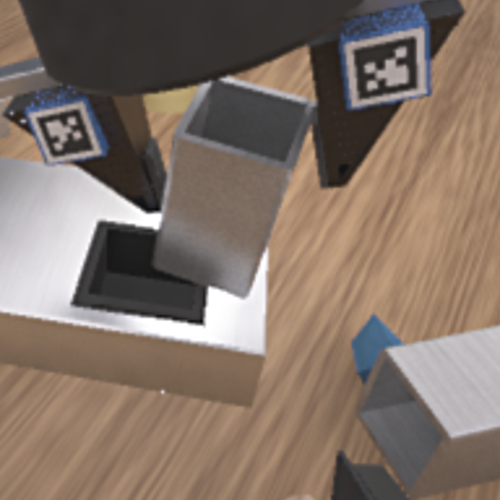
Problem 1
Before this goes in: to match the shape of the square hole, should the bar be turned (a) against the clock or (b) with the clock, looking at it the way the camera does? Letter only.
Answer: a
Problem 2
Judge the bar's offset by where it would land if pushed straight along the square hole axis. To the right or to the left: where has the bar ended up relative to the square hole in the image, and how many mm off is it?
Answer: To the right, 19.2 mm
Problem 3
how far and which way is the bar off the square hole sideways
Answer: 19.2 mm right
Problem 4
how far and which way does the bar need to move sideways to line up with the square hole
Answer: 19.2 mm left
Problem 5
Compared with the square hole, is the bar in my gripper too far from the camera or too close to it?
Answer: It's too far from the camera.
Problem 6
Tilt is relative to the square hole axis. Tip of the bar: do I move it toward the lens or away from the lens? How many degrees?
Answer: Toward the lens, 7°
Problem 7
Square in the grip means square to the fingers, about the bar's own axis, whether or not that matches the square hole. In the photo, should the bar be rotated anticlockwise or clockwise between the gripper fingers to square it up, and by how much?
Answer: It should be rotated 15° anticlockwise between the fingers.
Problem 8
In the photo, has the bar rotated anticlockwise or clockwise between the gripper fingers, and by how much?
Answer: It has rotated 15° clockwise between the fingers.
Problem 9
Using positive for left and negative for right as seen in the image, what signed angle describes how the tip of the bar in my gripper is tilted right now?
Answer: 3°
